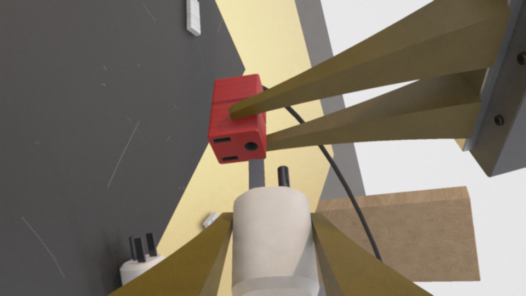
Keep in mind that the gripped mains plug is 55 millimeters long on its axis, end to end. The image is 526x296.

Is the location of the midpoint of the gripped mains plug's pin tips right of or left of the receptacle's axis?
Right

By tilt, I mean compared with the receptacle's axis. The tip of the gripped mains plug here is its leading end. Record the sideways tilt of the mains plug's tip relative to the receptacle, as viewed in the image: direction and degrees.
Left, 2°

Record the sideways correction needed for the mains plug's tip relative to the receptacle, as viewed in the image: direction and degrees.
Right, 2°

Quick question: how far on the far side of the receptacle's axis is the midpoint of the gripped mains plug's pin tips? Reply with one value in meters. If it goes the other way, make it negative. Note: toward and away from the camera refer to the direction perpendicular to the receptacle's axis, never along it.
0.003

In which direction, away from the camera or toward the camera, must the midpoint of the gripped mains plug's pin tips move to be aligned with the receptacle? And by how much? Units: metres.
Toward, 0.003 m

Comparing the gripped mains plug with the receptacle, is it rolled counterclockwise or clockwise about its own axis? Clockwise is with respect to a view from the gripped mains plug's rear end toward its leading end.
Clockwise

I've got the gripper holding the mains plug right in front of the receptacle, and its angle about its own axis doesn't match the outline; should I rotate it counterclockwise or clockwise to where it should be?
Rotate it 10° counterclockwise.
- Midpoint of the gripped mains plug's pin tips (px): (268, 168)
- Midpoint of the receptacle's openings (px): (237, 148)
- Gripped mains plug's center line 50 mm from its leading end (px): (275, 287)
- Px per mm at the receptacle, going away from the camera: 1.5
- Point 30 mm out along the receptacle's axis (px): (234, 209)
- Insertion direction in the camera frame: [0.00, -0.77, 0.64]
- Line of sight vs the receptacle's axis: 51°
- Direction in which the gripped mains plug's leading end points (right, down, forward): [-0.04, -0.76, 0.65]
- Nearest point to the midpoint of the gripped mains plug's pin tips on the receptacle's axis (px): (236, 163)
